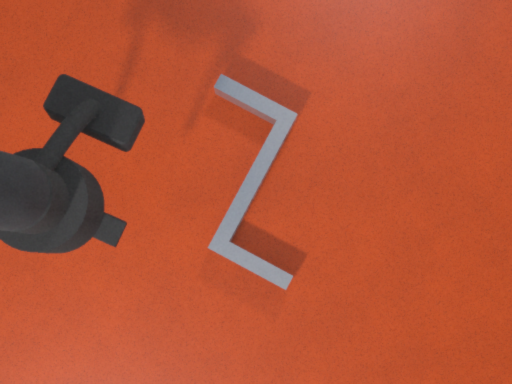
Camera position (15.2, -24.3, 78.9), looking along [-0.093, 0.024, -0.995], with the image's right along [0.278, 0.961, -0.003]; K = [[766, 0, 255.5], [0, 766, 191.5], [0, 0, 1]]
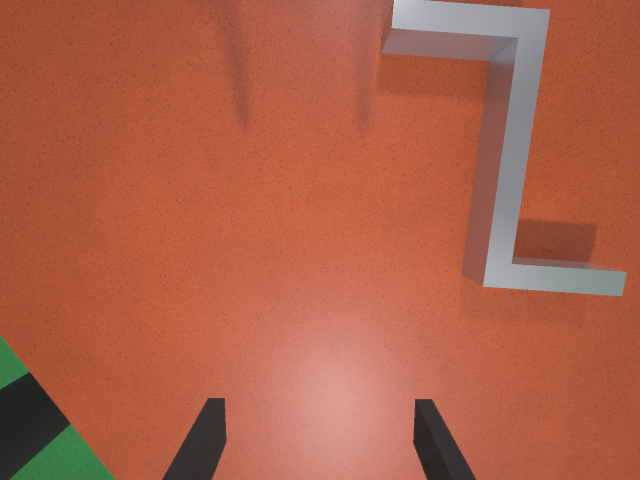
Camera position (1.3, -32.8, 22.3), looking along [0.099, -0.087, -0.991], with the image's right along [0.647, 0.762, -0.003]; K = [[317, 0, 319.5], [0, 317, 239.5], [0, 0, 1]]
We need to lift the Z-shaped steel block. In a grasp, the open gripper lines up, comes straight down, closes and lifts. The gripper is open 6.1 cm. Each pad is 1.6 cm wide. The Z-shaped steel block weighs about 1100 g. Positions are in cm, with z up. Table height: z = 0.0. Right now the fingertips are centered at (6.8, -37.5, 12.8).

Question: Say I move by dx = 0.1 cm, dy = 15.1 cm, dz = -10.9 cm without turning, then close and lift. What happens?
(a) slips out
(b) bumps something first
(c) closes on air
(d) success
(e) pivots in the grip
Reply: d

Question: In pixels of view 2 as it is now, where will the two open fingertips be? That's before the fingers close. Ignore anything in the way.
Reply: (455, 156) and (552, 157)

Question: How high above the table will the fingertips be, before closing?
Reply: 1.9 cm

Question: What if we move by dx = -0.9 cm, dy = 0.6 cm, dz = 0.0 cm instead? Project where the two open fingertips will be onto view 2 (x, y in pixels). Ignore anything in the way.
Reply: (222, 387) and (411, 388)

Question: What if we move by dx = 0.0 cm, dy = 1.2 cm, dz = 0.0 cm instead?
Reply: (253, 396) and (441, 397)
